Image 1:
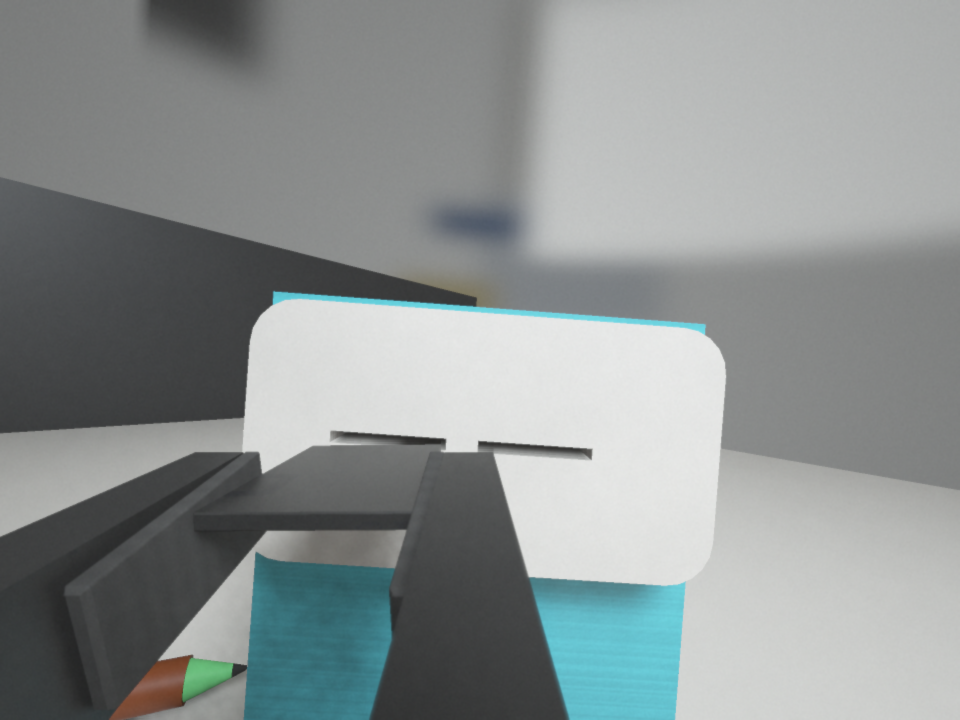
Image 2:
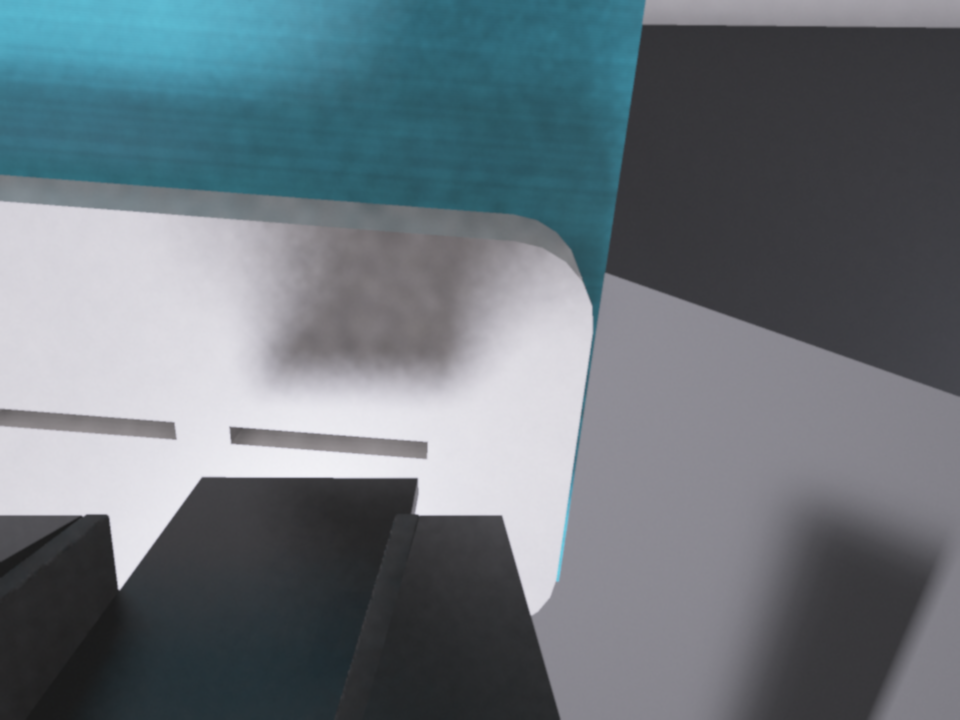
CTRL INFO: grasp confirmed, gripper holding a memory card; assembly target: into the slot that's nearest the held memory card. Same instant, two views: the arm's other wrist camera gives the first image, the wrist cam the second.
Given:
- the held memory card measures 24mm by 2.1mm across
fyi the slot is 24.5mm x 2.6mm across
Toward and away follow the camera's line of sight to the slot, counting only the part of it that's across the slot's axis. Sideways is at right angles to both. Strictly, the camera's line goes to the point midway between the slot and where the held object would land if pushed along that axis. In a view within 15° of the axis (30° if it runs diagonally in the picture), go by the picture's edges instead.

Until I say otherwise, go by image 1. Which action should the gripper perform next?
Turn the memory card 4° clockwise, as seen from its back end. Then guide it straight in.
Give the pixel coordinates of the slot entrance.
(388, 440)
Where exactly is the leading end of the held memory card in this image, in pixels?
(377, 450)
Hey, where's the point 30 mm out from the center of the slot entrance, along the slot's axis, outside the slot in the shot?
(341, 486)
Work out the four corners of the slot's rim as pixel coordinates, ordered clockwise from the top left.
(330, 430), (446, 438), (445, 450), (329, 442)
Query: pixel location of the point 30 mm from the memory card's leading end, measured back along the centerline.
(310, 514)
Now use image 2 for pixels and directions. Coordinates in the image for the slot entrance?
(328, 442)
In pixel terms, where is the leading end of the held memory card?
(311, 484)
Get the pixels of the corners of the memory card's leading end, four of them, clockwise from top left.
(202, 475), (418, 476), (419, 492), (205, 491)
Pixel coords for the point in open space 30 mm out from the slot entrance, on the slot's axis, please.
(242, 630)
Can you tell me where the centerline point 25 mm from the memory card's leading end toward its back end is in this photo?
(229, 666)
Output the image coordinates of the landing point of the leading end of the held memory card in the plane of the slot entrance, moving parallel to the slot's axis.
(330, 443)
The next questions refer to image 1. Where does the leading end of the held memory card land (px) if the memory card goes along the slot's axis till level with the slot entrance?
(387, 440)
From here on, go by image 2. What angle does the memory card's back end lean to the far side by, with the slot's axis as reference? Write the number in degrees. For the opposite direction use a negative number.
-1
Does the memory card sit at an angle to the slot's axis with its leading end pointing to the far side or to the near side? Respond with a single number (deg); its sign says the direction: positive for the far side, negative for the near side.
1
